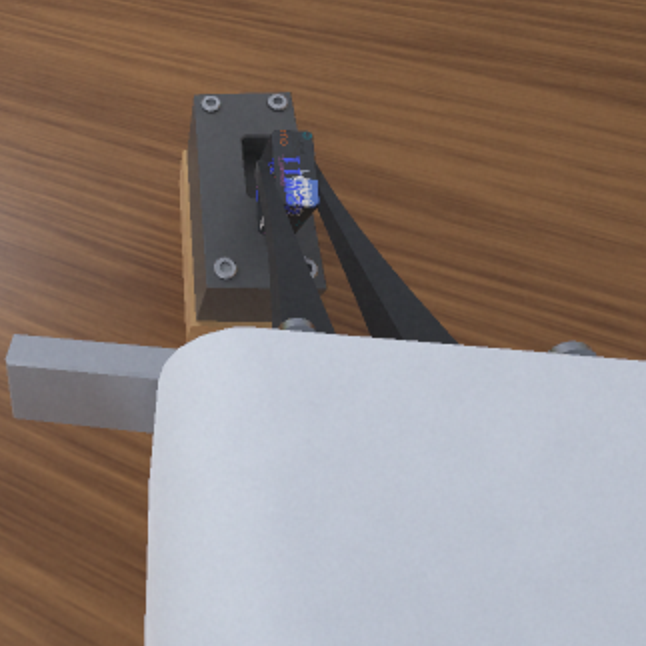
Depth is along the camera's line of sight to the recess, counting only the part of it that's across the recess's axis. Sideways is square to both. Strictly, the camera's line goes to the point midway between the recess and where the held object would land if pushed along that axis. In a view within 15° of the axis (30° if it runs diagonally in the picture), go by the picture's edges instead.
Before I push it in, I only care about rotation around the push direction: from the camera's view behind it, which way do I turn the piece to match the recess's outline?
Counterclockwise

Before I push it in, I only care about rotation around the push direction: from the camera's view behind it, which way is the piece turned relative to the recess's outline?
Clockwise

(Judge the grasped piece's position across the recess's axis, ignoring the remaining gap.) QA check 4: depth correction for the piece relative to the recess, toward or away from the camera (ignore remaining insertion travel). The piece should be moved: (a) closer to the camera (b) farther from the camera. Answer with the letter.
b

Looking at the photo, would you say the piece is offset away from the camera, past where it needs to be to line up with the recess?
No

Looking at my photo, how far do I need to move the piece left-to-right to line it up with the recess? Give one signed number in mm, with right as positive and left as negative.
-7.1 mm

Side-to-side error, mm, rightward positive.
7.1 mm

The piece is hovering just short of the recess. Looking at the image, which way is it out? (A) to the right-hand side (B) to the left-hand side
A

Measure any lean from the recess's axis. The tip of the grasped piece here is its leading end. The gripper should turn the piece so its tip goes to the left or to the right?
So the tip goes to the right.
